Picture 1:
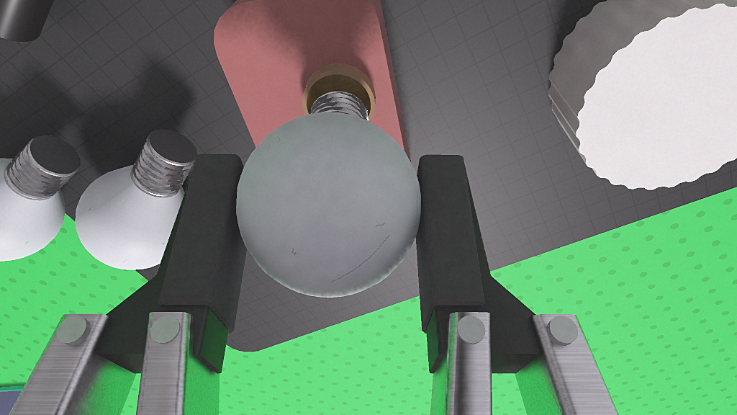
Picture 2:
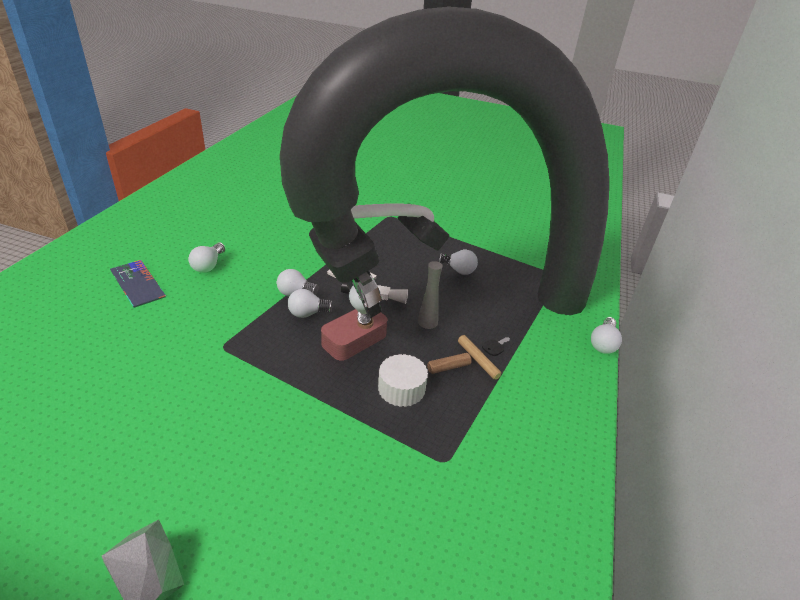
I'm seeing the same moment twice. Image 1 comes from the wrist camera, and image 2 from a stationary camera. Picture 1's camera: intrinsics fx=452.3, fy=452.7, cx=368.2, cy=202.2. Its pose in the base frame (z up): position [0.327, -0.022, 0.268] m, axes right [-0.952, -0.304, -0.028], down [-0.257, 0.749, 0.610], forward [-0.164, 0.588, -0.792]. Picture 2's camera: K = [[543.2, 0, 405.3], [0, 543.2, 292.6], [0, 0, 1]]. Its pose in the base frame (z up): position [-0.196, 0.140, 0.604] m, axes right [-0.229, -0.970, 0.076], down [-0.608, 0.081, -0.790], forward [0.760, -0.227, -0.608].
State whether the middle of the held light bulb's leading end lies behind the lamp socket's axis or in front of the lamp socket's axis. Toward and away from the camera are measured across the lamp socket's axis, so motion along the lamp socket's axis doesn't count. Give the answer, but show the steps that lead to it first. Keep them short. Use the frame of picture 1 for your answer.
Picture 1: leading end at [339, 117], lamp socket at [338, 105]
Picture 2: leading end at [364, 319], lamp socket at [365, 320]
Let g be the gap along the axis, d the offset away from picture 1's camera, and s the offset to the right in picture 1
s ≈ 0.7 mm
In picture 1 it looks 3.1 mm out along the axis: 0.44 g + 0.9 d - 0.01 s = 3.1
In picture 2 it looks 1.2 mm out along the axis: 0.76 g - 0.2 d - 0.62 s = 1.2
Solving: g = 2.7 mm, d = 2.1 mm
Final answer: Behind
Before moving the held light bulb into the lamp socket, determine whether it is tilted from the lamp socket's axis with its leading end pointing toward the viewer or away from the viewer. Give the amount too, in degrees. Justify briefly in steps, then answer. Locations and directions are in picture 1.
If it were straight, the held light bulb would be seen about 27° from end-on
It's seen about 28° from end-on
Its back end leans 28 - 27 = 1° away from the viewer, so its leading end points toward the viewer
Final answer: Toward, 1°
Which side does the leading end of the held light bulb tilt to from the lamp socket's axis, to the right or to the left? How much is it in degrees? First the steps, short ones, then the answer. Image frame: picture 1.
Leading end at [339, 117]
50 mm back along its center line: [326, 238]
If it were straight, that would be at [318, 235]
The difference has a component of 8.9 px to the right
At about 5.15 px/mm, that's 8.9 / 5.15 = 1.7 mm
Its back end leans asin(1.7 / 50) = 2° that way, so its leading end points to the left
Final answer: Left, 2°
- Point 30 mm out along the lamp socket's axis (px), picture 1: [328, 162]
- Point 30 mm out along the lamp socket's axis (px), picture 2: [366, 302]
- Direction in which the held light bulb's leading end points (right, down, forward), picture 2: [-0.08, 0.77, 0.64]
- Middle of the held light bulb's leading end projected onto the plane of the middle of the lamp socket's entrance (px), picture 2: [364, 321]
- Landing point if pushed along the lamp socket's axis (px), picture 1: [339, 112]
